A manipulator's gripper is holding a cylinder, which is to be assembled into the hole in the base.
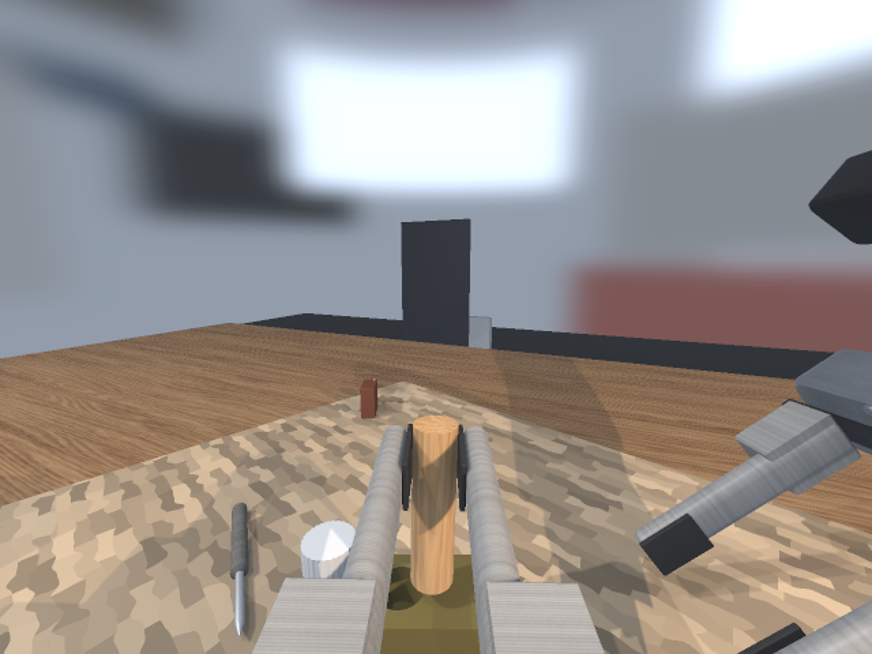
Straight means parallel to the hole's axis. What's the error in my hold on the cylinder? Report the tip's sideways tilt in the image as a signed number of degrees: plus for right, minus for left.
-2°
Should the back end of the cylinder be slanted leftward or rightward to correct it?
It should be slanted leftward.
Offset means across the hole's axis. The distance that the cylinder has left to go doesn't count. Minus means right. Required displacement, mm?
15 mm
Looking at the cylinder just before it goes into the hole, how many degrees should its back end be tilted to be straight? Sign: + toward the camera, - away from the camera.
+2°
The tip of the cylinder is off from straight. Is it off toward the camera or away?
toward
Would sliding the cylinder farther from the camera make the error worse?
No
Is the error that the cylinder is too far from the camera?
No
